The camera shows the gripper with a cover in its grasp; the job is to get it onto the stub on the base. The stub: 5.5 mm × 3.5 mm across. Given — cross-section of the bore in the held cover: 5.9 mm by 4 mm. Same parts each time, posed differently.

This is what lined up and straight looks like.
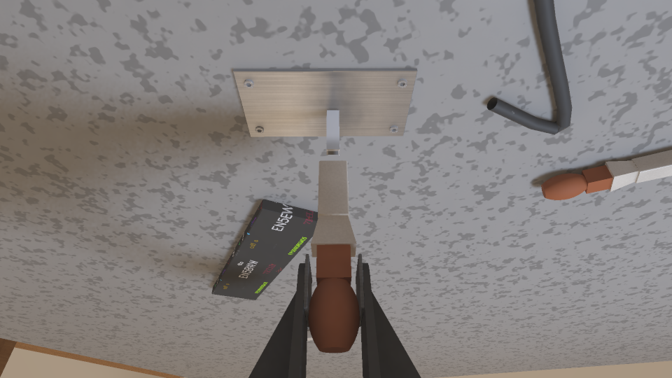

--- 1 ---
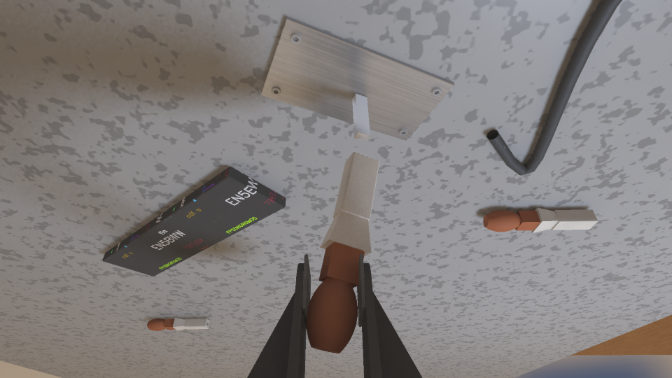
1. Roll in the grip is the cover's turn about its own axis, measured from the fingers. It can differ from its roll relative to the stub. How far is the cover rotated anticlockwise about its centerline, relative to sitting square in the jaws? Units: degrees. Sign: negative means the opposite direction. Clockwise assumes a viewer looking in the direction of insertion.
-20
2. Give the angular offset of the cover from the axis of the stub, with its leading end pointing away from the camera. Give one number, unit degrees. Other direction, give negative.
-6
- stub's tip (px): (362,138)

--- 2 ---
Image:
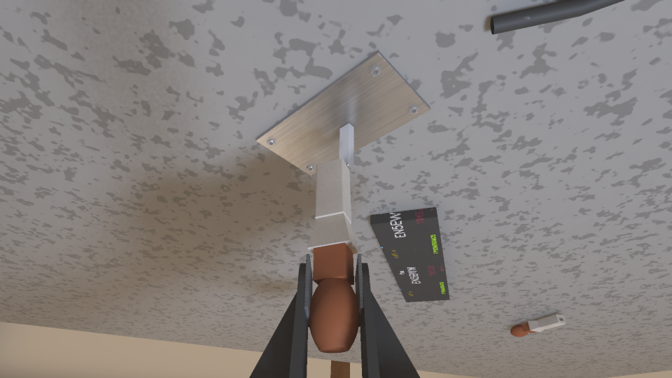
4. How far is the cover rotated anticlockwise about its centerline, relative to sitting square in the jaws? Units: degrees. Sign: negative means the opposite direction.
20
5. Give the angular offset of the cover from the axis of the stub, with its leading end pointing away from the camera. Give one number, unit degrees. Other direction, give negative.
1
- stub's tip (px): (346,169)

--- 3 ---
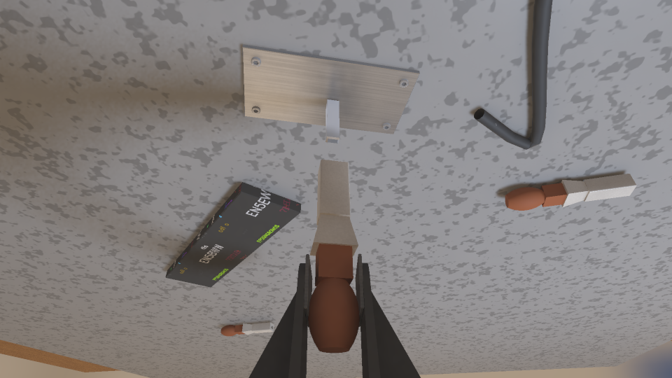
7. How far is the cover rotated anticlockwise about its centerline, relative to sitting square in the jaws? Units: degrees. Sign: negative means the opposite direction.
-10
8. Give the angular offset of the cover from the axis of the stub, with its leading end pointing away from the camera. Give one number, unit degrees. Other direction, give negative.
0
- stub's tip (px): (332,141)

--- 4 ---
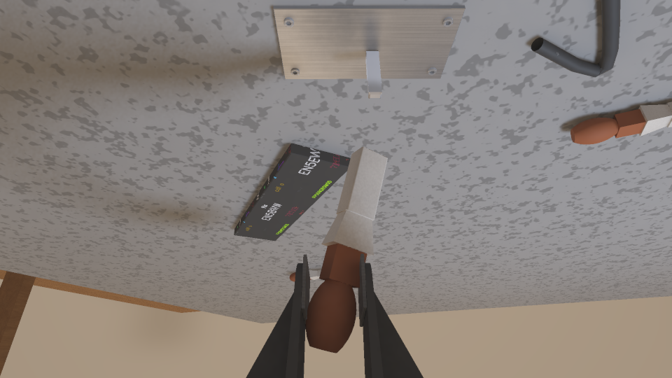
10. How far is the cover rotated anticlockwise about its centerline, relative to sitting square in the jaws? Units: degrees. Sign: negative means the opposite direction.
-25
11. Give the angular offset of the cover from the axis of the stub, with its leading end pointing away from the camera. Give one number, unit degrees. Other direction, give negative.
-4
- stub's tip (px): (375,96)

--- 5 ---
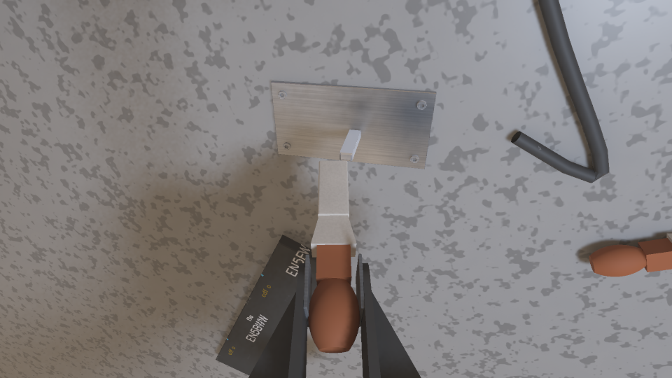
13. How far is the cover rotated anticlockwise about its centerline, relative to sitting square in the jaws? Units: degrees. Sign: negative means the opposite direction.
0
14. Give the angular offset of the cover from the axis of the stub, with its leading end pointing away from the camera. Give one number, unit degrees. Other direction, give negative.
-16
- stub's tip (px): (345,157)

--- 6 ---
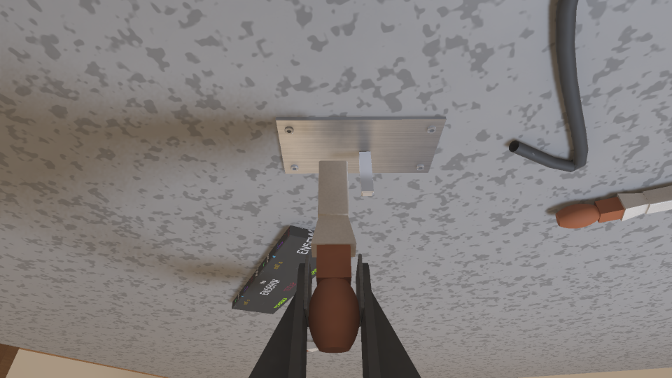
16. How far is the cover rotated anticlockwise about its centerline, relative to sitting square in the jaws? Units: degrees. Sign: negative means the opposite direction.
0
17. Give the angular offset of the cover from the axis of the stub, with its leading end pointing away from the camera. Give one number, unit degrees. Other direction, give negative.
0
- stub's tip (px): (367,194)

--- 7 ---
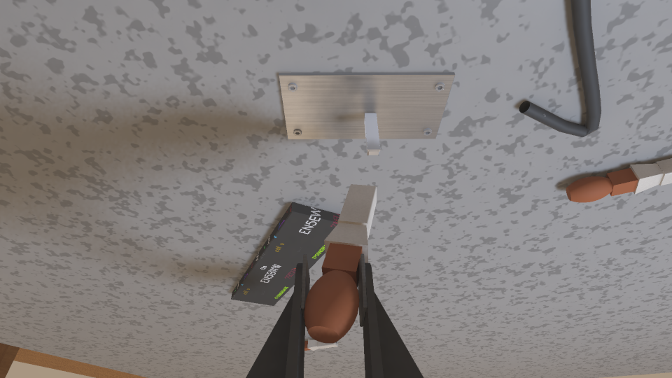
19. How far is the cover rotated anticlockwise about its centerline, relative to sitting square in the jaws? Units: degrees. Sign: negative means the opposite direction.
3
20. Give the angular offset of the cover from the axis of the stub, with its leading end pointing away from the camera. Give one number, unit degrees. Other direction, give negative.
19
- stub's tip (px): (373,153)
